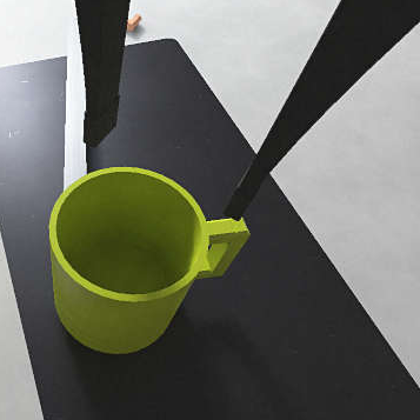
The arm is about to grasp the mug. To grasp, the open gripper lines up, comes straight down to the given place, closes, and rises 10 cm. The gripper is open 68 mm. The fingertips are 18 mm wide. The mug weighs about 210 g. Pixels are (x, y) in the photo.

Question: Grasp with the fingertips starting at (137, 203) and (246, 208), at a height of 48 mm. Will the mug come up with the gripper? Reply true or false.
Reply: false
